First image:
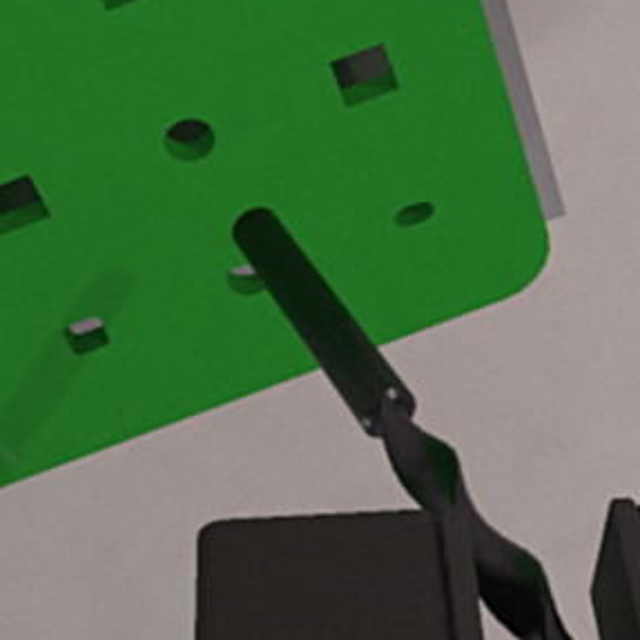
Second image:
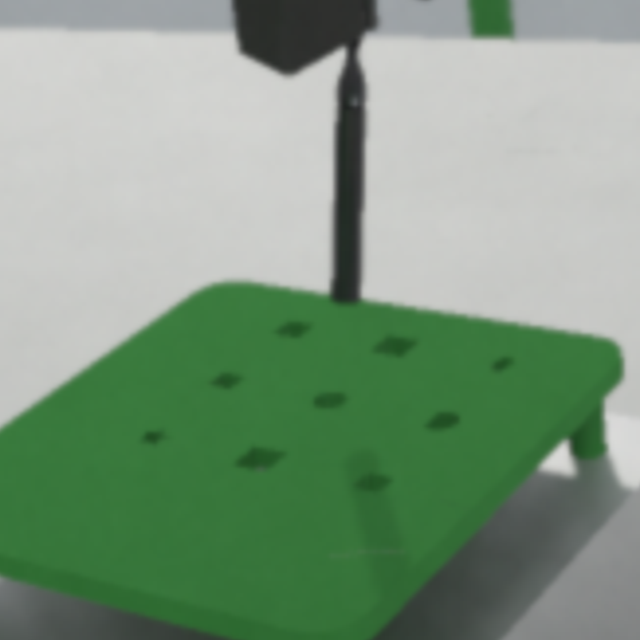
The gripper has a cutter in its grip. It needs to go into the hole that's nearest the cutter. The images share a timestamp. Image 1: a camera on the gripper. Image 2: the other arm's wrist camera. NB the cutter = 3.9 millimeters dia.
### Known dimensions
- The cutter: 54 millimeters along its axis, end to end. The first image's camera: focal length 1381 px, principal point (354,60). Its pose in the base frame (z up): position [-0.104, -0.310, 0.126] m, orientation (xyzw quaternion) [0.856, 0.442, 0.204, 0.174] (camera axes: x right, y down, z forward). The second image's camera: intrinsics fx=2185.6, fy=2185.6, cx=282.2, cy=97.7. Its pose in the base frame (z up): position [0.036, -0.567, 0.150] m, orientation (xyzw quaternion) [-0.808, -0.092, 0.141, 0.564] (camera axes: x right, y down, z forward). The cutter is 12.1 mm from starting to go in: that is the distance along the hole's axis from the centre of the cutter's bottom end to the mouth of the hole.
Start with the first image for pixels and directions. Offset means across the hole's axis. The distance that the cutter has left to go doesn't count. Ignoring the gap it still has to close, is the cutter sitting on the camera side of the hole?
No

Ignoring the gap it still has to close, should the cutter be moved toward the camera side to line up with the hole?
Yes

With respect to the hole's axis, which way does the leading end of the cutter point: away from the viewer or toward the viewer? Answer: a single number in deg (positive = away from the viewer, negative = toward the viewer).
2

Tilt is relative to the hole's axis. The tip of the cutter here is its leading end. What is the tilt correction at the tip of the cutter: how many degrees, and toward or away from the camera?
2° toward the camera

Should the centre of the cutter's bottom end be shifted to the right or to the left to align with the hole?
Left
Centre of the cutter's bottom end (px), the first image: (253,226)
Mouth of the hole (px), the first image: (189,140)
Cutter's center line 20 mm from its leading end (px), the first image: (362,377)
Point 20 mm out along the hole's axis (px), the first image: (215,287)
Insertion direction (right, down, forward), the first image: [-0.20, -0.48, 0.86]
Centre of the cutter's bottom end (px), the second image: (345,302)
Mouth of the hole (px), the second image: (330,400)
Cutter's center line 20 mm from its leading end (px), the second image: (350,140)
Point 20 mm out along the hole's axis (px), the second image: (310,251)
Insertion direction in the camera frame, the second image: [0.12, 0.94, 0.32]
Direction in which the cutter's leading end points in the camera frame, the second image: [-0.02, 0.99, 0.14]
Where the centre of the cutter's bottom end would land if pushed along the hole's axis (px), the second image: (357,390)
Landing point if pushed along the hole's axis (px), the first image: (234,143)

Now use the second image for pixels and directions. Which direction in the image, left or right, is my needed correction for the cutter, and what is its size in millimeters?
Left, 3 mm

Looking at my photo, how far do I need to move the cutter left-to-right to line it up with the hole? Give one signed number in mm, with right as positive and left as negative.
-3 mm
